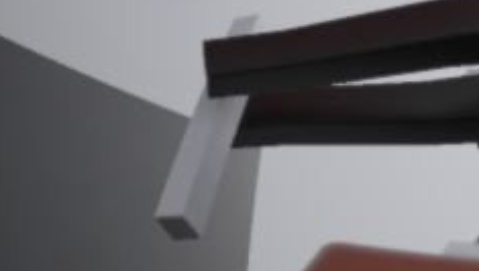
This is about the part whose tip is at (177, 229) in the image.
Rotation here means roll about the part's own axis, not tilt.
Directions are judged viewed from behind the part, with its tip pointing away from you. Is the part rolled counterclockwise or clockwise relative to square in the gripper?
Clockwise
